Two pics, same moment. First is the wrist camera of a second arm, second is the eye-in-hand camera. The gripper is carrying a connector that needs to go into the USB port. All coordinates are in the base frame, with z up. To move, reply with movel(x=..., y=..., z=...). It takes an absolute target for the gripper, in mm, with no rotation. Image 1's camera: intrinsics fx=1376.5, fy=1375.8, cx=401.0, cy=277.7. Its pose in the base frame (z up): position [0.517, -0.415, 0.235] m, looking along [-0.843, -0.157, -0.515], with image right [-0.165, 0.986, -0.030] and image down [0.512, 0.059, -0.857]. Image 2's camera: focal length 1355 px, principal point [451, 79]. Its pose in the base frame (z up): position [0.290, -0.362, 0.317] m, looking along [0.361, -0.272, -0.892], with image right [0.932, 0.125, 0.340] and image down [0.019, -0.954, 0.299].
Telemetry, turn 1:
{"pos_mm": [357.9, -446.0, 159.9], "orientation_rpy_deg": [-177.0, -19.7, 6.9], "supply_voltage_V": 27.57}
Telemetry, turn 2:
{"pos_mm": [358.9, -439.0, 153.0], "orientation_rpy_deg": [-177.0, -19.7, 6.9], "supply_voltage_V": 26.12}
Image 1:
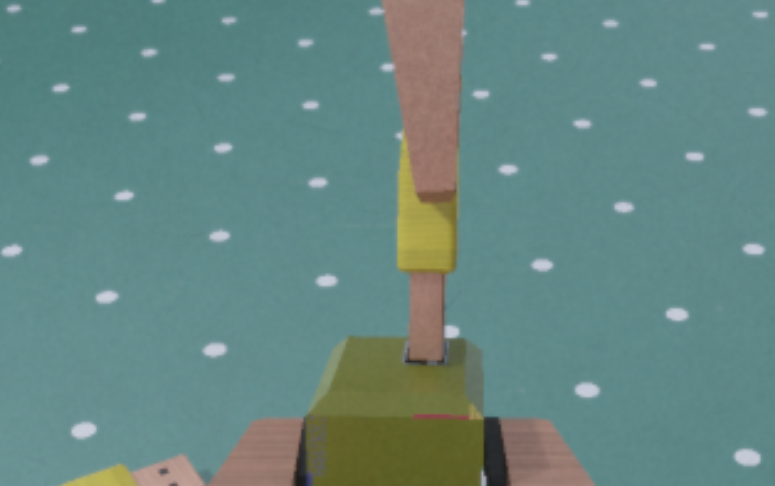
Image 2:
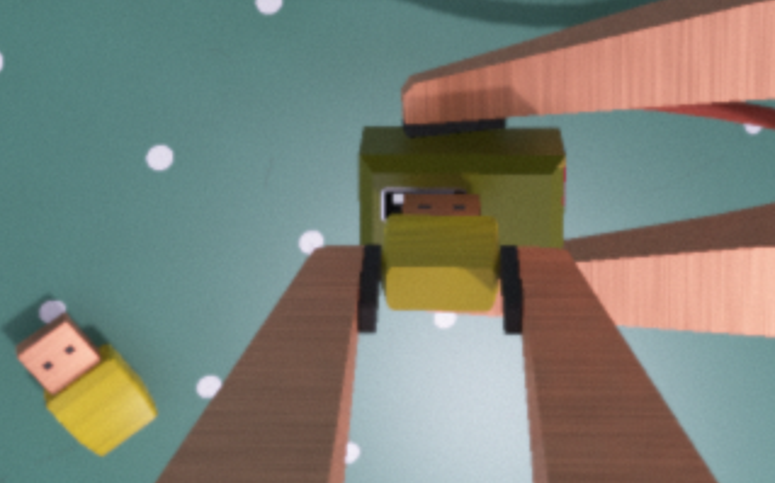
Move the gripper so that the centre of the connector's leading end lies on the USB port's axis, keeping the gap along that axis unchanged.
movel(x=356.3, y=-439.6, z=152.1)
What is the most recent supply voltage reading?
26.12 V
